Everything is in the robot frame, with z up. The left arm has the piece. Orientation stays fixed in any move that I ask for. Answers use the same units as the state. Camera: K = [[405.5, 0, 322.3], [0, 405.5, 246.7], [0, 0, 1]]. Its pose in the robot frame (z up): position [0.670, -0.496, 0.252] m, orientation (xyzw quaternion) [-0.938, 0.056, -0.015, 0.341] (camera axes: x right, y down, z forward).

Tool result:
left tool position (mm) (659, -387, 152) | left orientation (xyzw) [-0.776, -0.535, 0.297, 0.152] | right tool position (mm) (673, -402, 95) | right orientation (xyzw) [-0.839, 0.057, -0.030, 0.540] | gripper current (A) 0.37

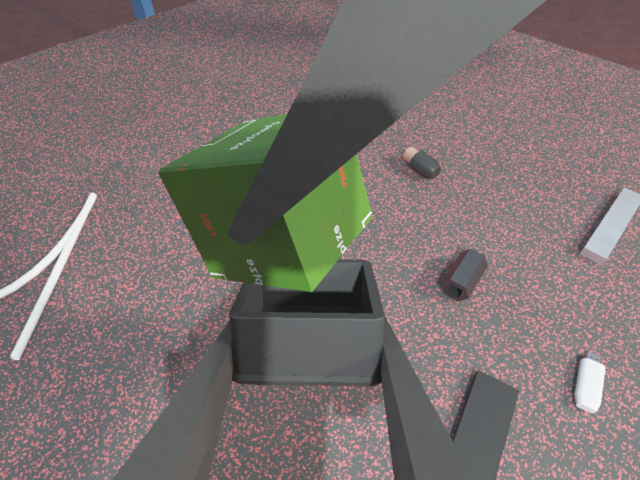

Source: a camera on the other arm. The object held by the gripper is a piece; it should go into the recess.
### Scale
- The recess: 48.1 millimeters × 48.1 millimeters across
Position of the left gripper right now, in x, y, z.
(659, -387, 152)
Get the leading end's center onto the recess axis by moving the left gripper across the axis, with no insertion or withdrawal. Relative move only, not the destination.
(6, 5, -3)
